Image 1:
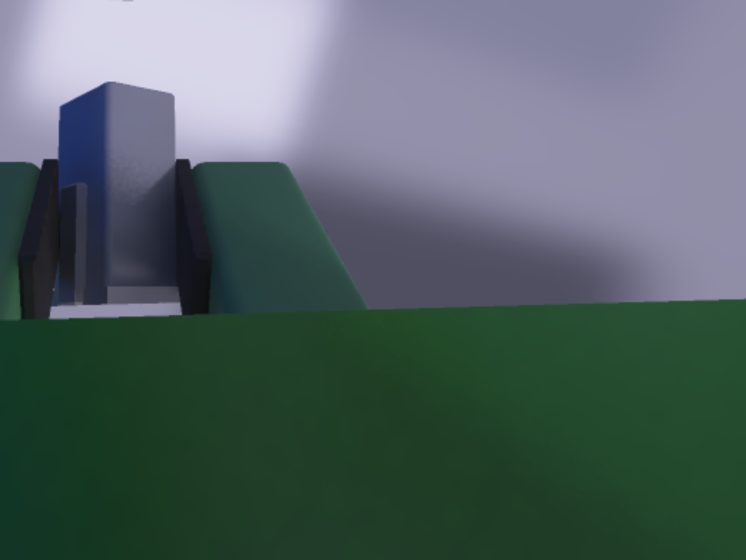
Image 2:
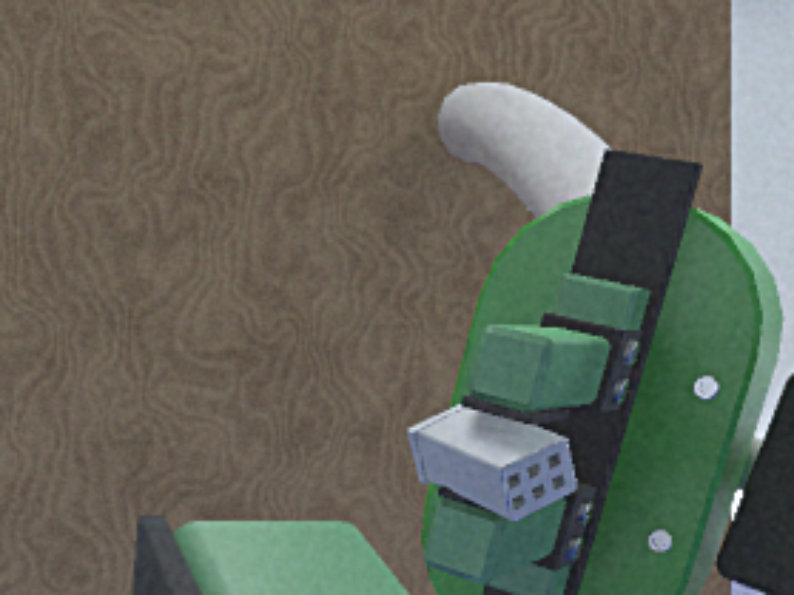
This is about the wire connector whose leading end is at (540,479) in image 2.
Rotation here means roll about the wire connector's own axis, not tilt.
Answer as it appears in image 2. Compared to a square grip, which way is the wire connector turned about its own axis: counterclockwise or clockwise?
counterclockwise
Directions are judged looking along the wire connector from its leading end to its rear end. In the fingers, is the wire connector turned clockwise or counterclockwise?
counterclockwise
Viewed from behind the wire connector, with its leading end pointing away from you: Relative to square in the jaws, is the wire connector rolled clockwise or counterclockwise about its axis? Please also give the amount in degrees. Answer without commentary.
31° clockwise
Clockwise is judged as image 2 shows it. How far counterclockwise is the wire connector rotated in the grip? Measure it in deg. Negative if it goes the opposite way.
31
